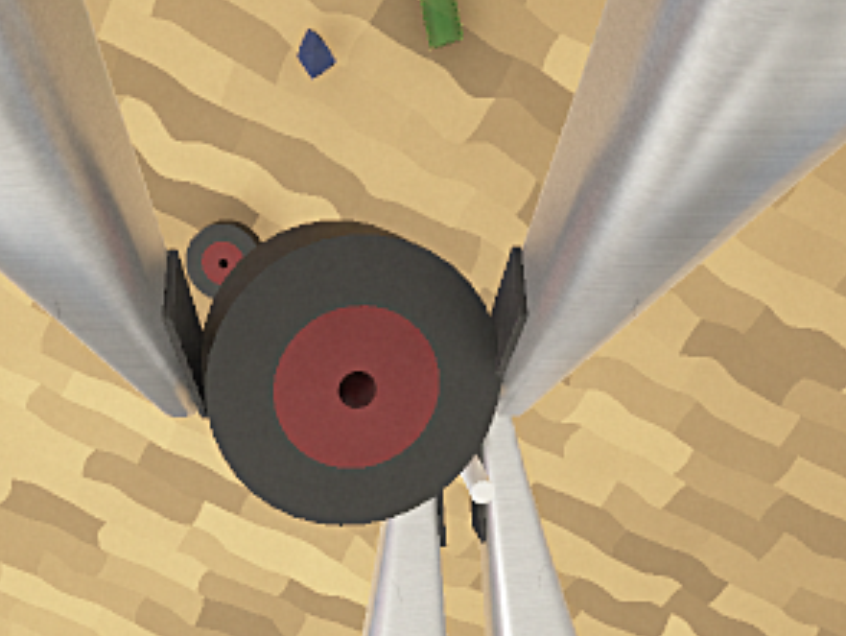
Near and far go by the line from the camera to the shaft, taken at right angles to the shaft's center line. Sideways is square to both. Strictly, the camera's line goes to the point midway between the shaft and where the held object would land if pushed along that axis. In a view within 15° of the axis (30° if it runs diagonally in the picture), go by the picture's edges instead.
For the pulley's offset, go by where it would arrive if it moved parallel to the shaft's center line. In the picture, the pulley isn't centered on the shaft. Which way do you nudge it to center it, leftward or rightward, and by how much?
Rightward, 14 mm
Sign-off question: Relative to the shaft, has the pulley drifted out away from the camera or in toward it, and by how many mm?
In toward the camera, 30 mm
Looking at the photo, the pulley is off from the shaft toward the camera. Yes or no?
Yes
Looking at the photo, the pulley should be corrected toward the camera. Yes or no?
No
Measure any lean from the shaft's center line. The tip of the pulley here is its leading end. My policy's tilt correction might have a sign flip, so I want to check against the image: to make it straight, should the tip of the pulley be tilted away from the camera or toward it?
The tip should be tilted away from the camera.
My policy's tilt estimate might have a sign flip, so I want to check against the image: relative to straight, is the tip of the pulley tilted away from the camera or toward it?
The tip is tilted toward the camera.
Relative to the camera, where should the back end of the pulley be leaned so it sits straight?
Toward the camera
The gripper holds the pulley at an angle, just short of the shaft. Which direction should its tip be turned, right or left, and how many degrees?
Right, 7.6 degrees
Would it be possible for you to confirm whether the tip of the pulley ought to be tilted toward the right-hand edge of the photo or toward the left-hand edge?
It ought to be tilted toward the right-hand edge.
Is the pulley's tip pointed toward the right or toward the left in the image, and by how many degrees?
Toward the left, 7.6°
